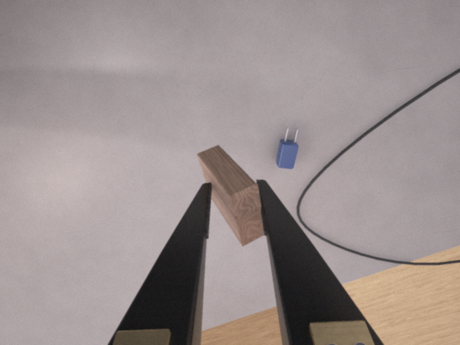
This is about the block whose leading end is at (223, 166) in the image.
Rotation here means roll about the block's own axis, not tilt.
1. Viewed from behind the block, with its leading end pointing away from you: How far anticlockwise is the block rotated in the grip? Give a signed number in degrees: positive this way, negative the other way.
-25
